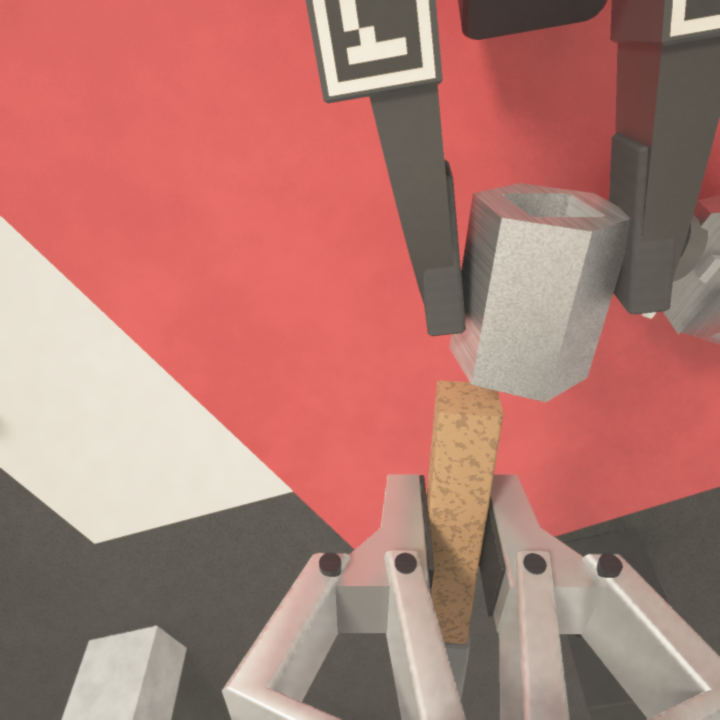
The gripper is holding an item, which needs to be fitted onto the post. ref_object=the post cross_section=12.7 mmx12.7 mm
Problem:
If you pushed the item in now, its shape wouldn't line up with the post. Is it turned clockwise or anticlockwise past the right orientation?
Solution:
It's turned anticlockwise past it.
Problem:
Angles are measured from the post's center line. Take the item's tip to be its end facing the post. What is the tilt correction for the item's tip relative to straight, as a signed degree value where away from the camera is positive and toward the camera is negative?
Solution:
-2°
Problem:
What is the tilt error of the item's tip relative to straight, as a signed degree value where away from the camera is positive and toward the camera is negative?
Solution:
+2°
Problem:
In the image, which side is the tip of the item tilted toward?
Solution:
Left
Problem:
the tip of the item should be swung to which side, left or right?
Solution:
right
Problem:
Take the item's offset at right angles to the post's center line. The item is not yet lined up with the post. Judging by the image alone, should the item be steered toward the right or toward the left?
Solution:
Toward the left
